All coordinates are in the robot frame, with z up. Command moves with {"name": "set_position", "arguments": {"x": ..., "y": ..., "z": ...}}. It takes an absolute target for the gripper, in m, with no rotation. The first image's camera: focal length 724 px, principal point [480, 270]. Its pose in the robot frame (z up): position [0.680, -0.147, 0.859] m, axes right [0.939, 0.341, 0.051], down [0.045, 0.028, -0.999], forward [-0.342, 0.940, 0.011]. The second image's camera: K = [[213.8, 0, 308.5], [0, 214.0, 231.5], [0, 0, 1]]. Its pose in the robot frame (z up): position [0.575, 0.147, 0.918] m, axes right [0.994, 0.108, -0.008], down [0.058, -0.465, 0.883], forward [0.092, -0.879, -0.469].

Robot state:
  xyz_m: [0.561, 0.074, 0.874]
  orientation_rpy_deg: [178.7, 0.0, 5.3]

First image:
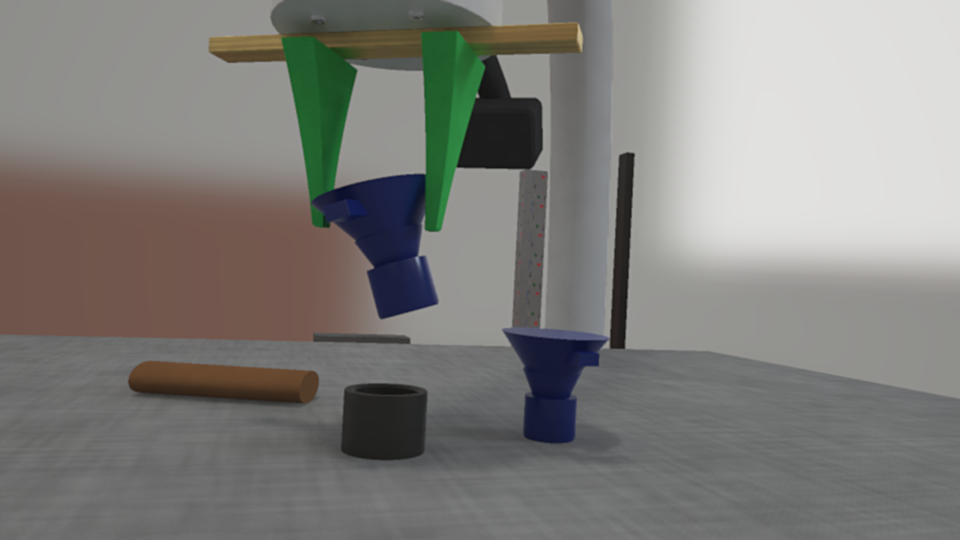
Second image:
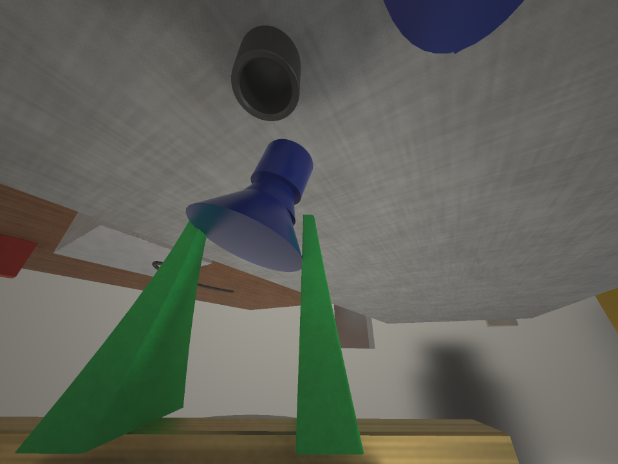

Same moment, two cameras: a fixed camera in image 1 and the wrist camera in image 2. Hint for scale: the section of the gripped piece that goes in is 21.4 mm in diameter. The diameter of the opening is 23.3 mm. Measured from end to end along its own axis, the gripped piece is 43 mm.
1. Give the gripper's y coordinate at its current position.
0.074
